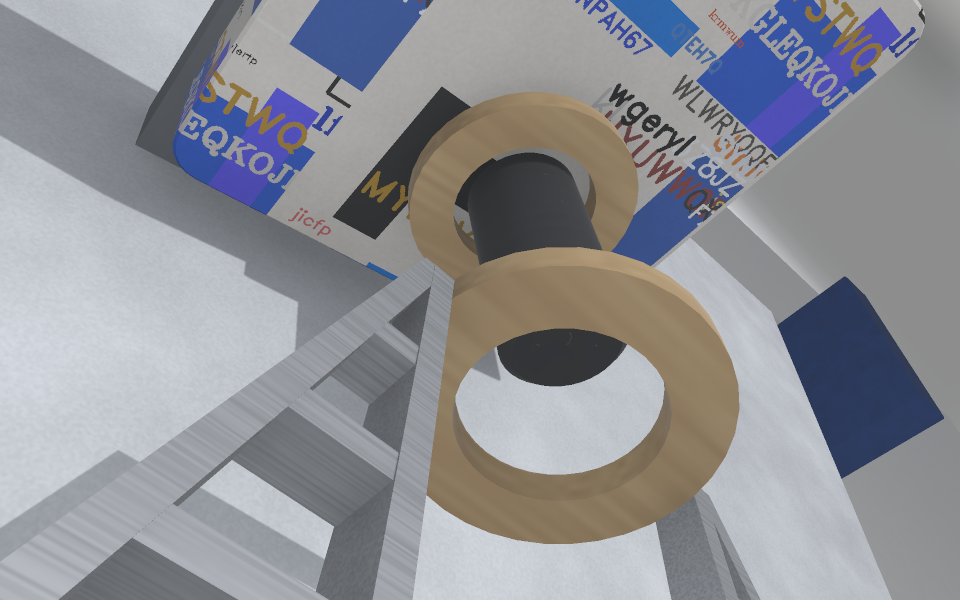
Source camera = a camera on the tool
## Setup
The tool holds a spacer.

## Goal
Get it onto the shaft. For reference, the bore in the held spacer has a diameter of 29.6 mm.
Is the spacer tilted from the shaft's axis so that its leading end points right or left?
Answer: Right

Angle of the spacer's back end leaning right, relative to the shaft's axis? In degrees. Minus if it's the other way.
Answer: -6

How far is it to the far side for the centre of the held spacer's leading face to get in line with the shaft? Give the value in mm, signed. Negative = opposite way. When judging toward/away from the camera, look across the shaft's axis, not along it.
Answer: +9.6

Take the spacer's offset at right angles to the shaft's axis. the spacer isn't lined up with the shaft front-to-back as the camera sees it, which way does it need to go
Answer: back, away from the camera

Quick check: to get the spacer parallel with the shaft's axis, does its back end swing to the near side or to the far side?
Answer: Far side

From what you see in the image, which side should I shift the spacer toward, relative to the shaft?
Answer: The right

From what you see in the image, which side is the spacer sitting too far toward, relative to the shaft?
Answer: The left

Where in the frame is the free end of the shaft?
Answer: (567, 349)

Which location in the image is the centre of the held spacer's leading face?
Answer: (558, 396)

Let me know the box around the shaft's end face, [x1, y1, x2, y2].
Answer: [511, 308, 622, 386]

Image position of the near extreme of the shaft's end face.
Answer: (557, 311)

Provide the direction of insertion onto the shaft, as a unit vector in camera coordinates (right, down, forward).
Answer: [-0.14, -0.67, 0.73]

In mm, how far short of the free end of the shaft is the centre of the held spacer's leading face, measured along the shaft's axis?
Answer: 16.4 mm

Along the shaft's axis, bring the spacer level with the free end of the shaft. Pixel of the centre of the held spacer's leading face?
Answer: (536, 316)

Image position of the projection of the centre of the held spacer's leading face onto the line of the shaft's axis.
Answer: (591, 428)
